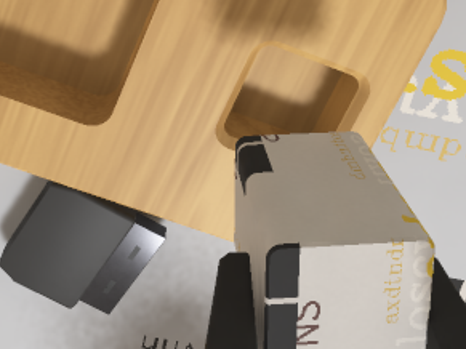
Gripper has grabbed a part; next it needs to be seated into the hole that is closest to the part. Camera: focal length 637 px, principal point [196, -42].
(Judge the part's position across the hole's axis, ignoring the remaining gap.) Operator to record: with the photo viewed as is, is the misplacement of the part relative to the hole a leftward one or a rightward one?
Leftward
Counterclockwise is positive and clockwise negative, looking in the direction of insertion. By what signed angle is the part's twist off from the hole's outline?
+22°
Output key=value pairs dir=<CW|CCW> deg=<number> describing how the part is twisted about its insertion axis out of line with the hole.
dir=CCW deg=22
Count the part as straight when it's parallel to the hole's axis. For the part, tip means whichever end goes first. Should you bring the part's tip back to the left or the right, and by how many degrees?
The right, 6°
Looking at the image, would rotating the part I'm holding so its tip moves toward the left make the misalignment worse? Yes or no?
Yes
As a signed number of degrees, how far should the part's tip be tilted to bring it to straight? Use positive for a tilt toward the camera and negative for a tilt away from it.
+3°
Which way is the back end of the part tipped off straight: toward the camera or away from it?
The back end is tipped toward the camera.
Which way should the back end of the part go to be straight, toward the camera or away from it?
Away from the camera, by 3°.
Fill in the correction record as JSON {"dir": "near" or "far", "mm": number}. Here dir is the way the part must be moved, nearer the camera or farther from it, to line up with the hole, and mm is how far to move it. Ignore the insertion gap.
{"dir": "far", "mm": 2.8}
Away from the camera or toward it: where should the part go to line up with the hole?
Away from it
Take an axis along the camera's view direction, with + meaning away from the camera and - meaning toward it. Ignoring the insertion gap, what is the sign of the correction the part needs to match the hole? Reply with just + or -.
+
